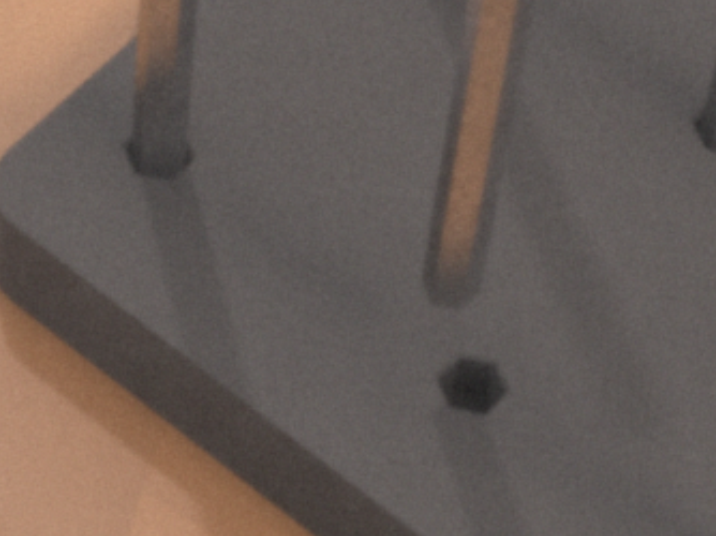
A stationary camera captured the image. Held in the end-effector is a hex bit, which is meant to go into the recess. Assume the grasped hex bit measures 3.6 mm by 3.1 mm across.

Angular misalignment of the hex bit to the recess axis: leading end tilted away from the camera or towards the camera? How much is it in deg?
0°
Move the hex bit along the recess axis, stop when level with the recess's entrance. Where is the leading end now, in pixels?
(437, 358)
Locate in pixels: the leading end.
(450, 289)
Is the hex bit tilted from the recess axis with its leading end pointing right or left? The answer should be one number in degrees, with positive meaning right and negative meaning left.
0
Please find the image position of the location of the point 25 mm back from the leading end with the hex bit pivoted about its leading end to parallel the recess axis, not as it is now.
(495, 44)
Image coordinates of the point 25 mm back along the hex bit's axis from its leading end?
(493, 43)
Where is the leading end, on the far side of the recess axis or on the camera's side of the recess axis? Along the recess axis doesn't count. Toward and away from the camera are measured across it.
Far side
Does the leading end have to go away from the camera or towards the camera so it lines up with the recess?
Towards
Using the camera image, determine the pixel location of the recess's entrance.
(472, 384)
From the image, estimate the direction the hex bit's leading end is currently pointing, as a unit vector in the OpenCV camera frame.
[0.00, 0.57, 0.82]
